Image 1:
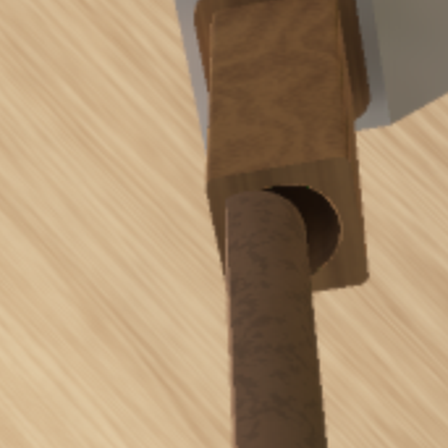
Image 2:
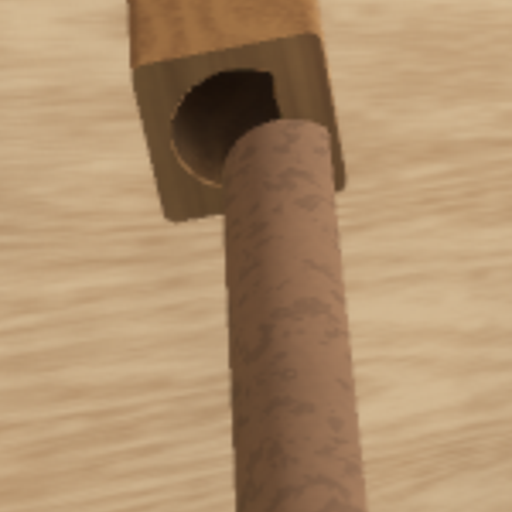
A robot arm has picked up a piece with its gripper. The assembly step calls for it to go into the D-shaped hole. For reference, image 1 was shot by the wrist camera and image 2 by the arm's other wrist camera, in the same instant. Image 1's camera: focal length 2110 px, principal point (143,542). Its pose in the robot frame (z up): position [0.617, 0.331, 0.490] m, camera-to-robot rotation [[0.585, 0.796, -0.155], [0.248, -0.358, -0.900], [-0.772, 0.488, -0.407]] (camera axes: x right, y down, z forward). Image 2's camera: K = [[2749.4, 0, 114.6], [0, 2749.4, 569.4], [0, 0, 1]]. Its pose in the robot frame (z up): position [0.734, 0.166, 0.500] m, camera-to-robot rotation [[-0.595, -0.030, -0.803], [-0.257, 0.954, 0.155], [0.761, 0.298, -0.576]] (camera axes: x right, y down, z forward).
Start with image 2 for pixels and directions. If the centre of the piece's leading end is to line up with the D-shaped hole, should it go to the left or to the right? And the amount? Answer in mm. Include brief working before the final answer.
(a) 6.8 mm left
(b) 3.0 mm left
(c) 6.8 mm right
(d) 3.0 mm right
Leading end at (288,176), D-shaped hole at (240,130)
Gap along the axis ≈ 3.6 mm
Pushed straight in, it lands at (284,148)
Its miss has a component of 41.5 px to the right
Scale that way ≈ 13.83 px/mm
Offset = 41.5 / 13.83 = 3.0 mm
Answer: b
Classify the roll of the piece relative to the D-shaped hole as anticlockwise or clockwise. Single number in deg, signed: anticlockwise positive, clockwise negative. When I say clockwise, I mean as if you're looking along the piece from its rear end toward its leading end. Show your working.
Across its leading end, its midline runs from (235,176) to (340,175)
Matched to the D-shaped hole, that would run from (236,185) to (339,166)
So it's rolled about 11° clockwise
Answer: -11
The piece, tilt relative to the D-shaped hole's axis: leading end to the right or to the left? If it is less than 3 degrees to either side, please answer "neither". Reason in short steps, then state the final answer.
Leading end at (288,176)
30 mm back along its center line: (307,419)
If it were straight, that would be at (321,436)
The difference has a component of 12.3 px to the left
At about 15.83 px/mm, that's 12.3 / 15.83 = 0.8 mm
Its rear end leans asin(0.8 / 30) = 2° that way, so its leading end points to the right
Answer: neither
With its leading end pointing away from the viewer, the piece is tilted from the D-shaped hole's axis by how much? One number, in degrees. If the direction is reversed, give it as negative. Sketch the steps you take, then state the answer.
If it were straight, the piece would be seen about 33° from end-on
It's seen about 31° from end-on
Its rear end leans 33 - 31 = 2° toward the viewer, so its leading end points away from the viewer
Answer: 2
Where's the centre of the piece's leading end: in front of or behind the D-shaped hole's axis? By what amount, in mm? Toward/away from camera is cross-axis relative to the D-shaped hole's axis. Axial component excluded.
behind, 2.0 mm
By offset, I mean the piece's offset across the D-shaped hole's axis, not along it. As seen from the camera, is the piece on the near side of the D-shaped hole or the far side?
far
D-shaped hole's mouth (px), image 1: (288,232)
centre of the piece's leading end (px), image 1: (254,234)
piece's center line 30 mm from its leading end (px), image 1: (266,420)
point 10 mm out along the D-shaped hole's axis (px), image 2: (249,207)
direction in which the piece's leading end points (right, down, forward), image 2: [0.01, -0.62, 0.78]
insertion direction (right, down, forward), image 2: [-0.02, -0.66, 0.75]
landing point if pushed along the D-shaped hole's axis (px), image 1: (254,216)
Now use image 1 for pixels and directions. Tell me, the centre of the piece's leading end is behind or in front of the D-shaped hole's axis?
in front
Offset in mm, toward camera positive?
1.8 mm
